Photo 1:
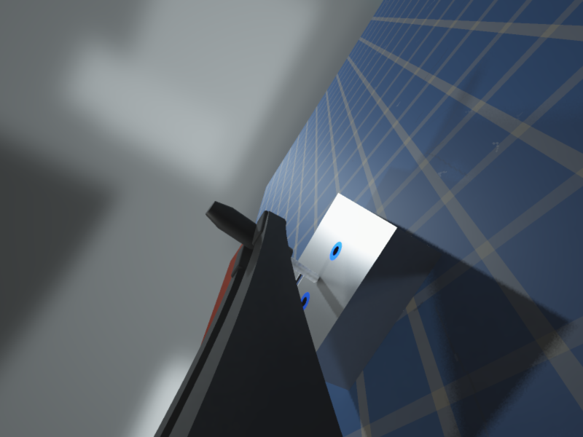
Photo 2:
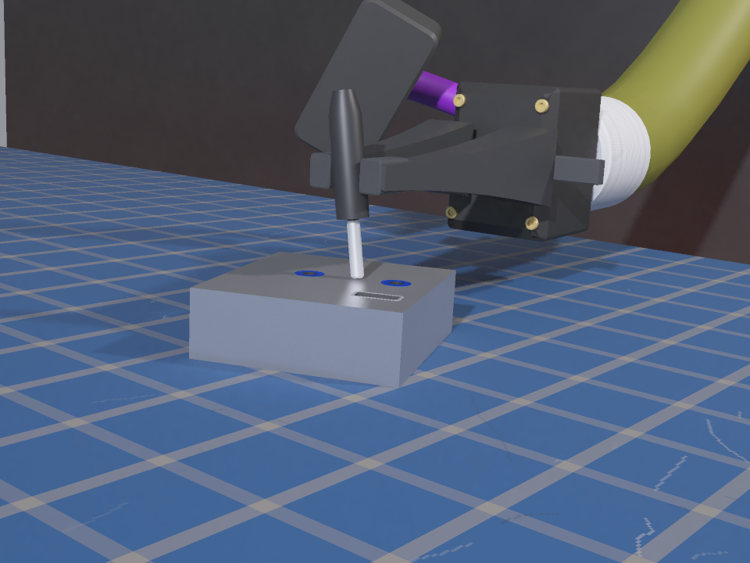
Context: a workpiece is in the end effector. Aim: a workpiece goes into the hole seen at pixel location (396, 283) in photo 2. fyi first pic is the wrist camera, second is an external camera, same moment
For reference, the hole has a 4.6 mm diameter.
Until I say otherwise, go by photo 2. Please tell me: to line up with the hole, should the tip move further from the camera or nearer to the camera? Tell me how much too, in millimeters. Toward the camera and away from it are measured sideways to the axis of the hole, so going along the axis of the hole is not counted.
Nearer, 3.0 mm

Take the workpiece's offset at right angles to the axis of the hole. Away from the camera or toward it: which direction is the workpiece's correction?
Toward the camera.

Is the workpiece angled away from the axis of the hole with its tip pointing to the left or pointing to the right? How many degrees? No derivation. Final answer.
Right, 7°

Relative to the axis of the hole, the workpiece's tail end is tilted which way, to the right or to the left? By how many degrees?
Left, 7°

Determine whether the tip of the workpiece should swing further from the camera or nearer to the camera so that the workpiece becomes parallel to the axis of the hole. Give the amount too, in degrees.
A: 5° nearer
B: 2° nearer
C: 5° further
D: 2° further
C

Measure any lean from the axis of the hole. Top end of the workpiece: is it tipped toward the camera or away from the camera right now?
away

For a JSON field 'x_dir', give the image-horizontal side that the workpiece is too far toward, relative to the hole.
left
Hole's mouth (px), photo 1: (304, 301)
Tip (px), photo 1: (316, 279)
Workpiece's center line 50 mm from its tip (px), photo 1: (222, 215)
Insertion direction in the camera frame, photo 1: [0.85, 0.45, 0.25]
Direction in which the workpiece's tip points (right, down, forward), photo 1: [0.77, 0.56, 0.31]
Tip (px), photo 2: (357, 277)
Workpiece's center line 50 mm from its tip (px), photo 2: (344, 109)
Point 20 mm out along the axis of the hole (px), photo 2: (399, 216)
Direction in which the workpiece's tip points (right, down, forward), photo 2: [0.07, 0.99, 0.12]
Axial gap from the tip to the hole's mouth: 0.4 mm
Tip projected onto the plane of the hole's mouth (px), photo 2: (357, 279)
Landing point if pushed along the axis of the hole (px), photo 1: (317, 279)

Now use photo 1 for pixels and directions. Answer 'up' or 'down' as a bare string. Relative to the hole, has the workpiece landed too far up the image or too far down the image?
up

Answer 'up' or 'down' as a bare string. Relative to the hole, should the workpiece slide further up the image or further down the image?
down
